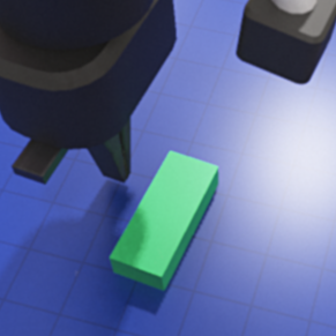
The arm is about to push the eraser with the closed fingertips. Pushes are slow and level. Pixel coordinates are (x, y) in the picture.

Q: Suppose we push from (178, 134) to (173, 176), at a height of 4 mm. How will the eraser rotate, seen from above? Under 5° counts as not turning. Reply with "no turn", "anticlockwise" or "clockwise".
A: no turn

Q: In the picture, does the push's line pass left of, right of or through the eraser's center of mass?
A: Through it

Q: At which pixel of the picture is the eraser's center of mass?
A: (167, 218)
